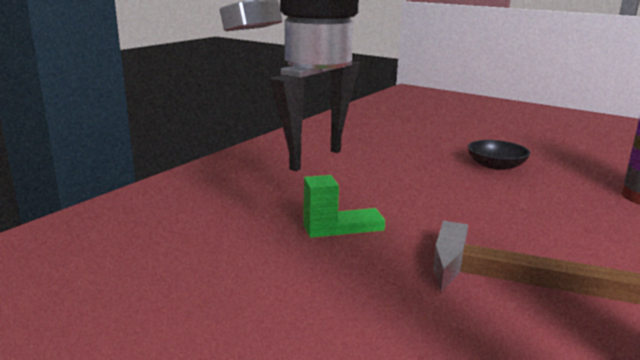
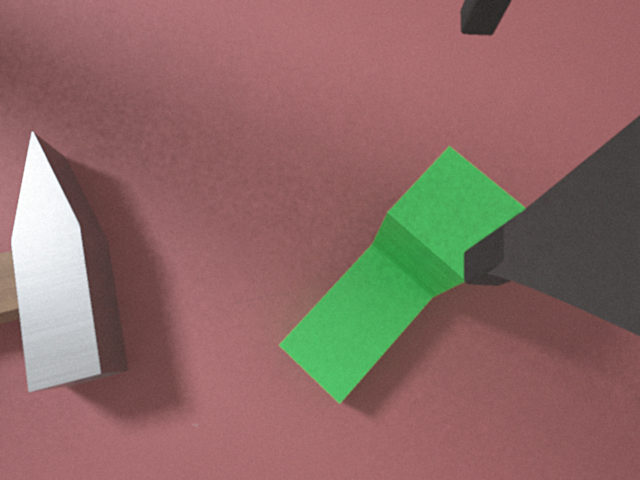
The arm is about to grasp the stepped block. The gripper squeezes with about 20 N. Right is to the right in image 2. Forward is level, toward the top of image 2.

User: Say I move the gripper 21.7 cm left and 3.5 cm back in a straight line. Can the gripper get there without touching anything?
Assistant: Yes.
